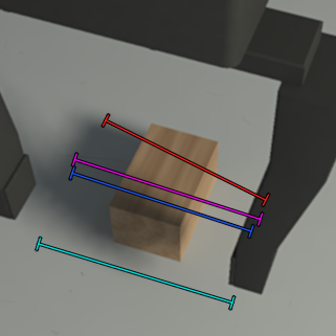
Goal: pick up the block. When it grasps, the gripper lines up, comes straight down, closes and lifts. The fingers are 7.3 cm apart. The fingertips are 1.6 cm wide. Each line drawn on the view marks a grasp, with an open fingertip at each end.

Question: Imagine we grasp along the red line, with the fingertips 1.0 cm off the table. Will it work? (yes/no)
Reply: yes
